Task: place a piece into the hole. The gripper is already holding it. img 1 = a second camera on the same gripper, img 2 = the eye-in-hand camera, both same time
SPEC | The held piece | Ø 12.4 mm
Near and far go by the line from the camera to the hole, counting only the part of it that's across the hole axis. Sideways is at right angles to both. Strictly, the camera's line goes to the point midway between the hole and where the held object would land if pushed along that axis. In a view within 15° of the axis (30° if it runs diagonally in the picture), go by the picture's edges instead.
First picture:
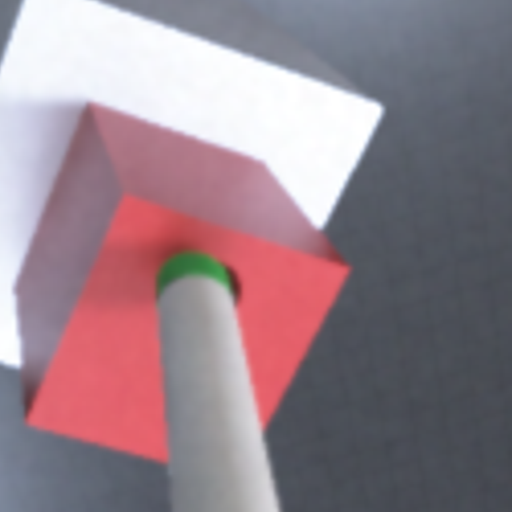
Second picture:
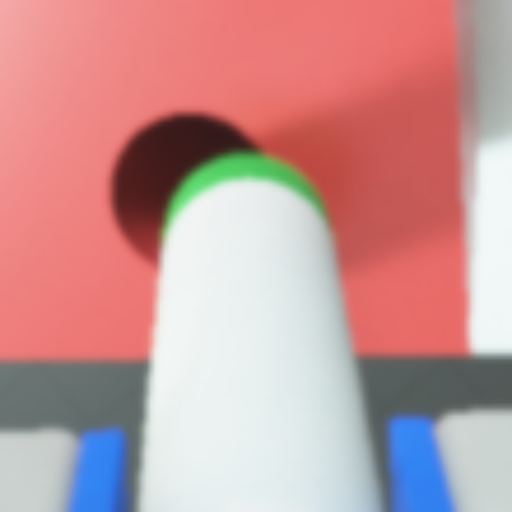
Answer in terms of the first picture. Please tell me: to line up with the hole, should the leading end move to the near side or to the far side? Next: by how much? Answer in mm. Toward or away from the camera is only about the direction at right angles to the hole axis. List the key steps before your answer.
The first picture: leading end at [190, 281], hole at [205, 293]
The second picture: leading end at [248, 234], hole at [192, 194]
Let g be the gap along the axis, d the offset away from the first picture's camera, and s the offset to the right in the first picture
s ≈ -1.4 mm
In the first picture it looks -2.8 mm out along the axis: 0.51 g + 0.86 d + 0.01 s = -2.8
In the second picture it looks 5.1 mm across the axis (right is positive): -0.95 d - 0.31 s = 5.1
Solving: g = 2.8 mm, d = -4.9 mm
Final answer: Far side, 4.9 mm
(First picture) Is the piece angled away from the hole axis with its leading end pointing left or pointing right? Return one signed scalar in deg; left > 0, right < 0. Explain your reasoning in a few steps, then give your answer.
Leading end at [190, 281]
50 mm back along its center line: [218, 468]
If it were straight, that would be at [272, 462]
The difference has a component of 51.7 px left
At about 7.95 px/mm, that's 51.7 / 7.95 = 6.5 mm
Its back end leans asin(6.5 / 50) = 7° that way, so its leading end points right
Final answer: -7
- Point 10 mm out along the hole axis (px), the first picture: [218, 321]
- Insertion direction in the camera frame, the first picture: [-0.07, -0.40, 0.91]
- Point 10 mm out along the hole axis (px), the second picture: [174, 234]
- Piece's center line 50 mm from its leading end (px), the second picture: [258, 453]
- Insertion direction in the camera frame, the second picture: [0.12, -0.06, 0.99]
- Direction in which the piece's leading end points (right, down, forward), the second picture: [0.01, 0.01, 1.00]
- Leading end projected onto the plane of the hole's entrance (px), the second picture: [251, 223]
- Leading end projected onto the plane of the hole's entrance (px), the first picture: [187, 274]
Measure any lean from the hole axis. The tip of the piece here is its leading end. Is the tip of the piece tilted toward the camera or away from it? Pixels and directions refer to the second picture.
away
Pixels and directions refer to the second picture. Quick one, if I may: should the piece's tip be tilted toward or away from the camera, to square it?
Toward
